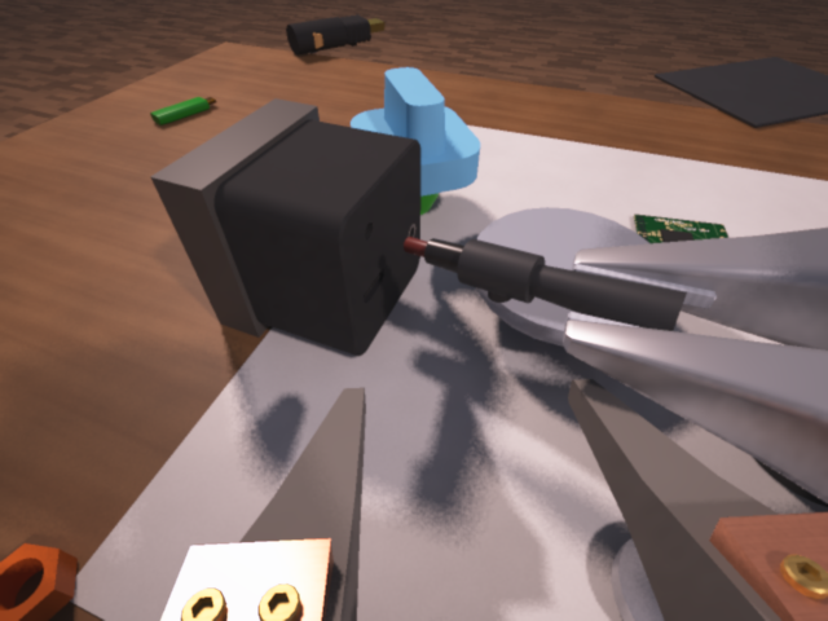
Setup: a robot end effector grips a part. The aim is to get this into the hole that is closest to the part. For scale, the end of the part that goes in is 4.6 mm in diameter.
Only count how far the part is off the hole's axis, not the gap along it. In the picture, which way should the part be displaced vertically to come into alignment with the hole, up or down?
Up
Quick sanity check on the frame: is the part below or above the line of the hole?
Below
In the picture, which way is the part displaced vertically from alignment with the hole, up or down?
Down
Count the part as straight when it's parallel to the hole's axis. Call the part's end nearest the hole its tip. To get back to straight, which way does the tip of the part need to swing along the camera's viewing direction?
Toward the camera
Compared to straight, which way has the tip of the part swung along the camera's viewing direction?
Away from the camera
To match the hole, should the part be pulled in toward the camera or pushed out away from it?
Pulled in
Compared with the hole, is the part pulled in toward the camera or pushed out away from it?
Pushed out
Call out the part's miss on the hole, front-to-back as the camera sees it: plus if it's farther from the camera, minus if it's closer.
+2.2 mm
